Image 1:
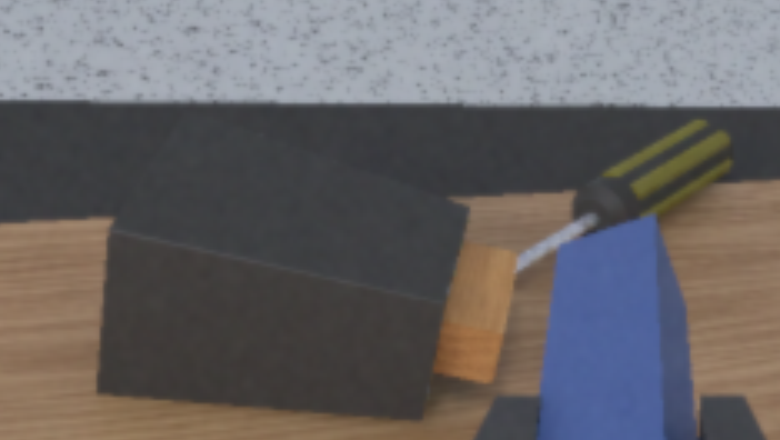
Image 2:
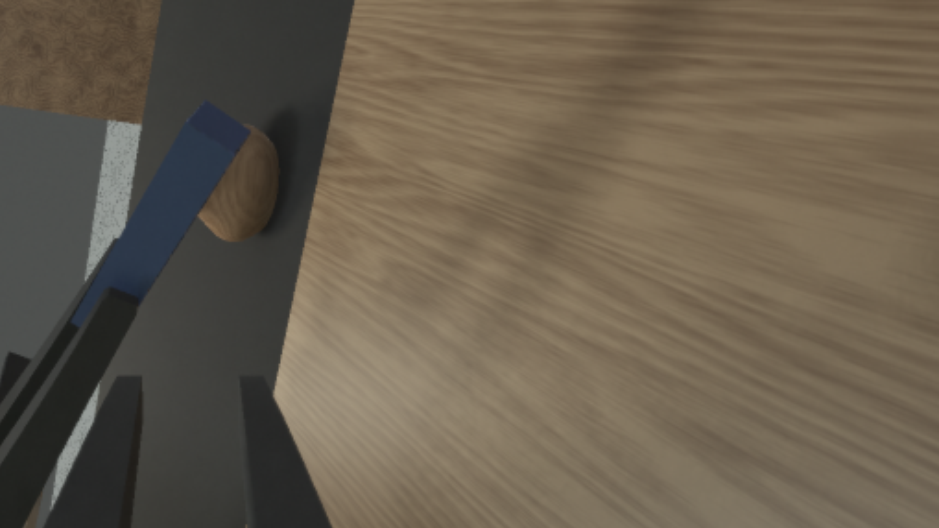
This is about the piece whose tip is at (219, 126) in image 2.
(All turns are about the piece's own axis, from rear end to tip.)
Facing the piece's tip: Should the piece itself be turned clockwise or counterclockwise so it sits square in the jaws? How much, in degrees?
counterclockwise, 19°
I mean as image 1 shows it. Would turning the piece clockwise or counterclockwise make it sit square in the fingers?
clockwise
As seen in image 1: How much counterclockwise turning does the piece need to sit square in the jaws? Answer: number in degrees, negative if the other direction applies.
-19
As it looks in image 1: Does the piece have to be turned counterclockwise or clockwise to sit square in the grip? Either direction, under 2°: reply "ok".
clockwise
